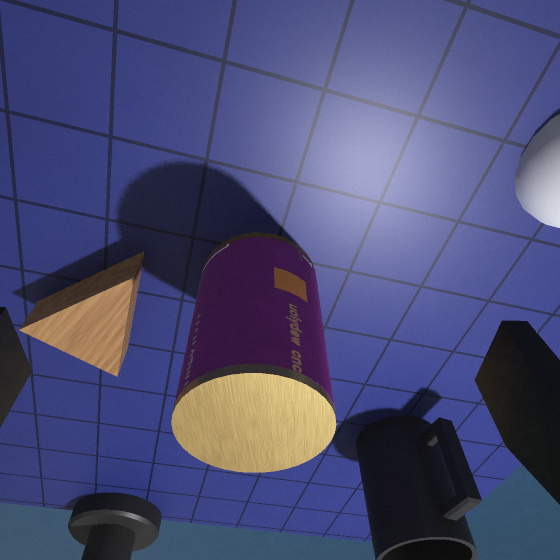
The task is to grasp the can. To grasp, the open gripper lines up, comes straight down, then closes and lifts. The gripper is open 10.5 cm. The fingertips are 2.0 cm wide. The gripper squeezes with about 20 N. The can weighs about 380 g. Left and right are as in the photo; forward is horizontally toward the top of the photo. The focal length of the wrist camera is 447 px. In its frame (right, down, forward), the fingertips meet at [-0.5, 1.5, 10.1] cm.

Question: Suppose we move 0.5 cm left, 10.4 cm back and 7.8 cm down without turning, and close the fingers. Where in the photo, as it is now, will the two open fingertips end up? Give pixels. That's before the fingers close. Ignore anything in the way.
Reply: [153, 380] and [361, 384]

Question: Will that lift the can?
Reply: Yes

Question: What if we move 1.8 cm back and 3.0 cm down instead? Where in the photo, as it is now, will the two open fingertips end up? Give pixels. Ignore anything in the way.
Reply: [85, 313] and [433, 322]

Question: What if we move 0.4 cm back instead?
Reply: [26, 353] and [482, 363]

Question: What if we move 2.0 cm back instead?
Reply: [49, 400] and [465, 407]

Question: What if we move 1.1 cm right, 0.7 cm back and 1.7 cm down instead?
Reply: [100, 312] and [494, 322]

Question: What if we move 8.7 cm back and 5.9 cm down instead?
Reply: [148, 388] and [383, 393]

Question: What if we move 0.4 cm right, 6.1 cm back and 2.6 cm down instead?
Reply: [126, 413] and [422, 418]
